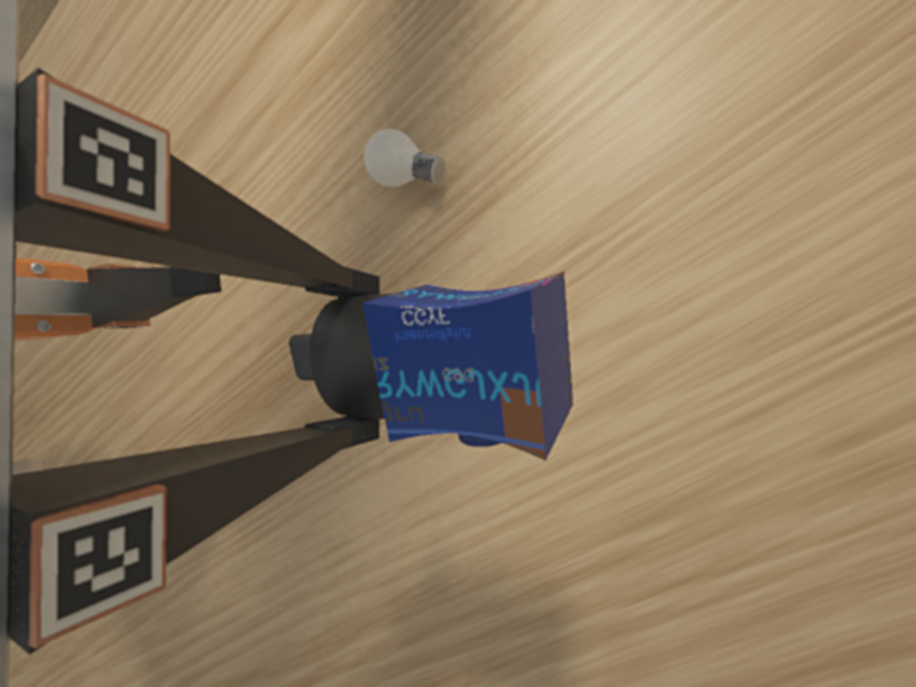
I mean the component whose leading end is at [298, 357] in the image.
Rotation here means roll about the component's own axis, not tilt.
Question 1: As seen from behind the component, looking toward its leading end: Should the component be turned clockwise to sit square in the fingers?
yes

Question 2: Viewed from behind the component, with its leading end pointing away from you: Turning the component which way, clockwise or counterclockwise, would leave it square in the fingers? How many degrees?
clockwise, 17°

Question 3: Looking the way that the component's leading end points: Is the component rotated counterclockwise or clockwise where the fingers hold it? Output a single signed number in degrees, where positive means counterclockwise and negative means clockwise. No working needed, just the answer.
17

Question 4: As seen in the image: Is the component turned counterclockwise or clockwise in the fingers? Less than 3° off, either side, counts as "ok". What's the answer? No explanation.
counterclockwise
